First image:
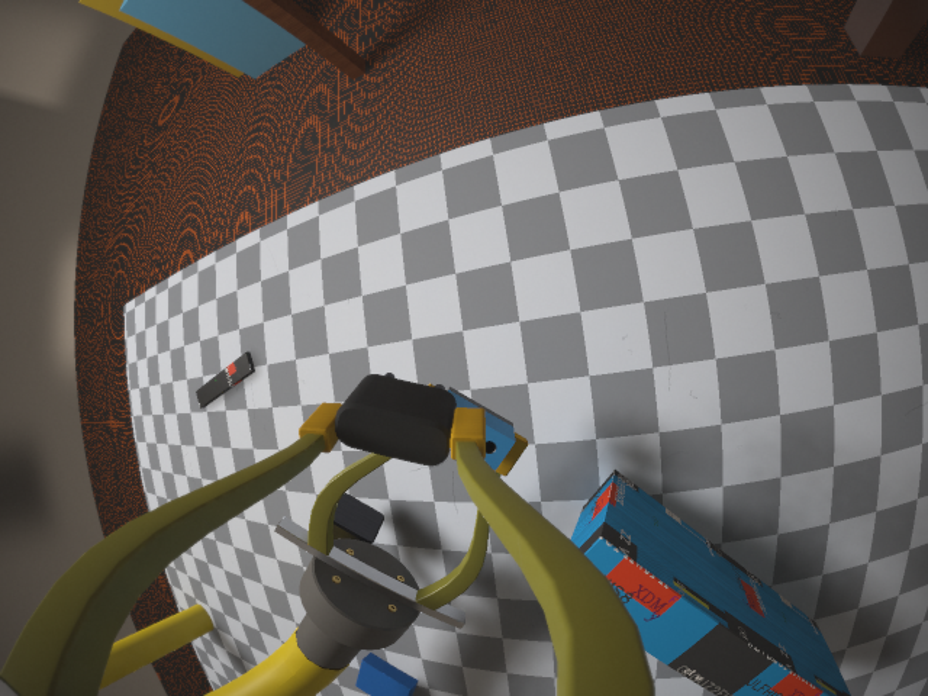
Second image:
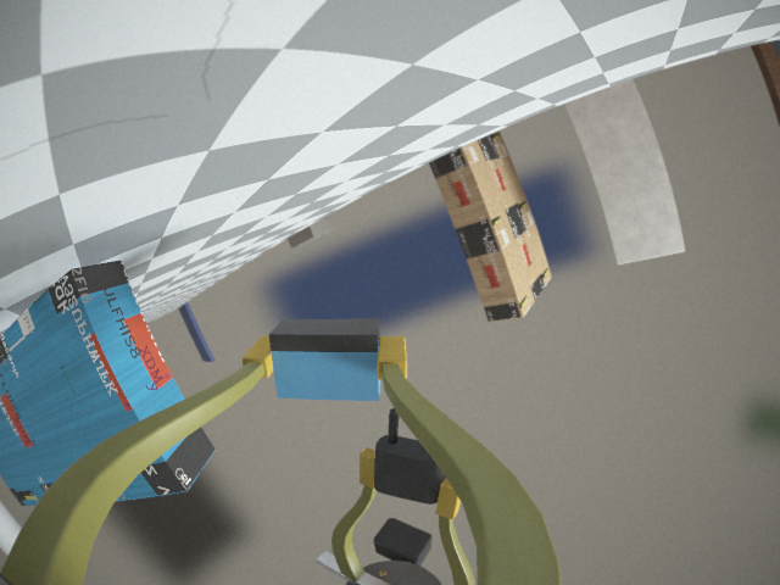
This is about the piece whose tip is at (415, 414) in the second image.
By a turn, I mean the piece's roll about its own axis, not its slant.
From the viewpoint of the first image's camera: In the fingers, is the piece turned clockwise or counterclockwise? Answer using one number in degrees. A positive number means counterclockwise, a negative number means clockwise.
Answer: -12
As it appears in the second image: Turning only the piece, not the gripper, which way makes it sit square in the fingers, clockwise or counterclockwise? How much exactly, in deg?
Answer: 12° clockwise
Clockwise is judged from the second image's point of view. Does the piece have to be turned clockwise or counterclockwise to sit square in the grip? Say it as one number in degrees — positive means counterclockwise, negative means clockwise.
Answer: -12
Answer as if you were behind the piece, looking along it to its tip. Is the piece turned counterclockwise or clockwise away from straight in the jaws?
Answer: Clockwise
